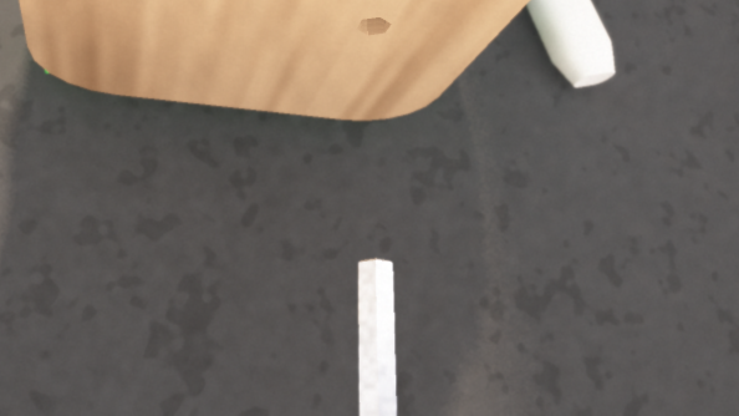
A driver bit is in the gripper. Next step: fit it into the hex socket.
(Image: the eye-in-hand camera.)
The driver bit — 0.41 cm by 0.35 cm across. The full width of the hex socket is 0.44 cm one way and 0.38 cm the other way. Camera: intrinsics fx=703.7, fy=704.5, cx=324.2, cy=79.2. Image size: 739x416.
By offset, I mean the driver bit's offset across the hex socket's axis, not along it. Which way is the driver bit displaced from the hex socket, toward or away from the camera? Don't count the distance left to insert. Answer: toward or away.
away
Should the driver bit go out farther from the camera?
No
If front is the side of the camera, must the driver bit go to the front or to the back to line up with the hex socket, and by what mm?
To the front, 2.1 mm.
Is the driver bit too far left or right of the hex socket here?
left
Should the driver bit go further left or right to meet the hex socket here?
right
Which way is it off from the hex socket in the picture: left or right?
Left
